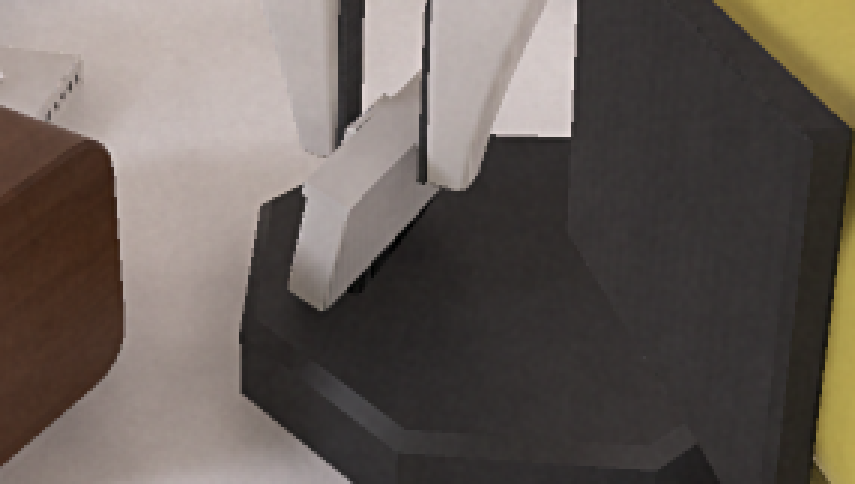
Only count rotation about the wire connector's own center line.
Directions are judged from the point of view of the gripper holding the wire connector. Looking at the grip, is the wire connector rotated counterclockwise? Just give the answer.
No
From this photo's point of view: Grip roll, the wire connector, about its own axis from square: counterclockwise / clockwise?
Clockwise
